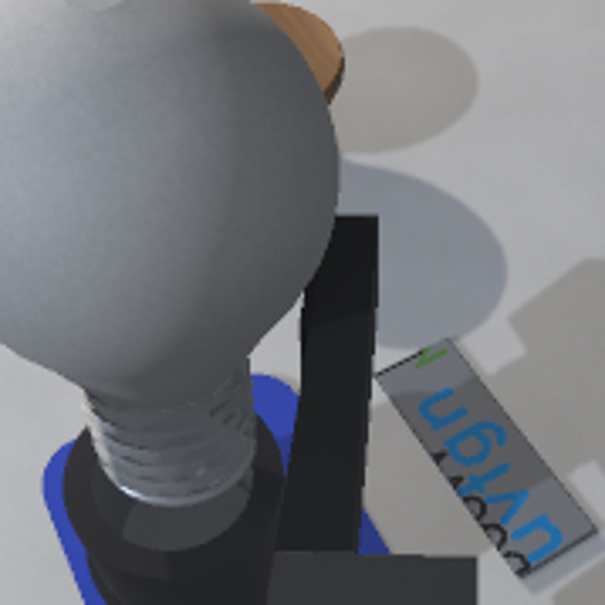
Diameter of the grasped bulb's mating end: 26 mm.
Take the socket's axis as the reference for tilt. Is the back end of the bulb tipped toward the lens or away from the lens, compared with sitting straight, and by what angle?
Away from the lens, 7°
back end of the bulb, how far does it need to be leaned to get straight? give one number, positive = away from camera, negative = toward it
-7°
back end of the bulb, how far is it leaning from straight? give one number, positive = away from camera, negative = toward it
+7°
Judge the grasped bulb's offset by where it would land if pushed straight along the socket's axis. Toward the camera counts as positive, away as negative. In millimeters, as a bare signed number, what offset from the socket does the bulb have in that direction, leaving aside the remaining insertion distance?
-1.2
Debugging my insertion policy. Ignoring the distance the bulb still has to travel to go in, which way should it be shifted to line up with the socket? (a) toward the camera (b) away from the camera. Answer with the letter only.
a
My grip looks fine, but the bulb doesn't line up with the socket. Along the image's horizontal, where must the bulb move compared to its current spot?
To the left of it.
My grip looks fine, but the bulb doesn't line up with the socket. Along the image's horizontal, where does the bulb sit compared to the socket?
To the right of it.
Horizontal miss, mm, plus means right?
2.7 mm
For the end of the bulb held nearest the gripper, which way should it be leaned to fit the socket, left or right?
left
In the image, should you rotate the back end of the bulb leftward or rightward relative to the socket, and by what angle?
Leftward, 4°
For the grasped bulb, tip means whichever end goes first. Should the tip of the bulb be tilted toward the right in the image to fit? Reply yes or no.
yes
